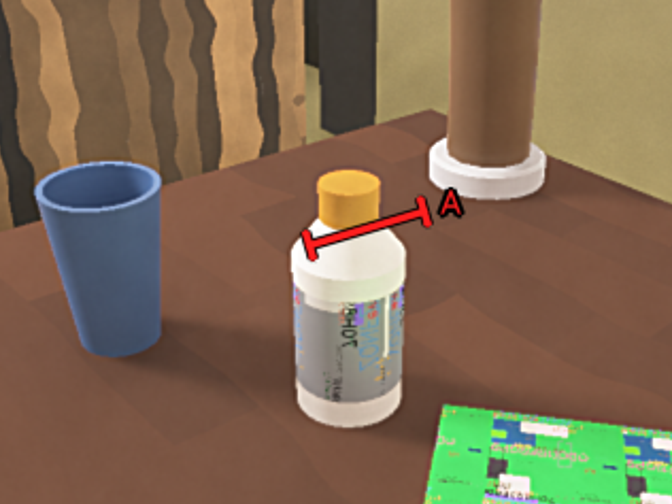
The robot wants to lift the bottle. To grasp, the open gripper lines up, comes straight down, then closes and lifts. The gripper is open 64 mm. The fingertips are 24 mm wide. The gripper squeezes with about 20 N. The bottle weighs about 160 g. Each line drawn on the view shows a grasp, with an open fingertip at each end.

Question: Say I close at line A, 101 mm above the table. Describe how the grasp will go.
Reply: It's held firmly, and lifts cleanly.
